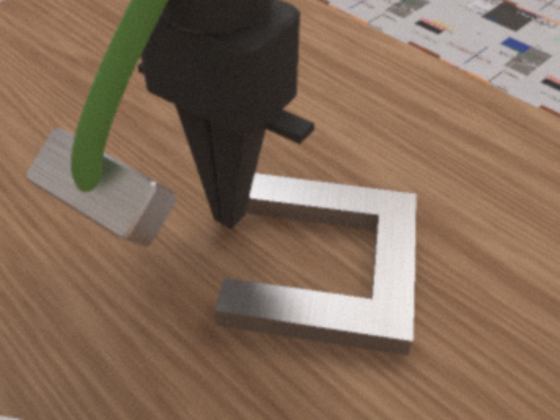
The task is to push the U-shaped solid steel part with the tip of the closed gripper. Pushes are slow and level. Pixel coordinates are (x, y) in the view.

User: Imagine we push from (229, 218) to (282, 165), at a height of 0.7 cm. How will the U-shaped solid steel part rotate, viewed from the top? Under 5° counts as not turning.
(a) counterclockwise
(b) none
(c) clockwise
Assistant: c
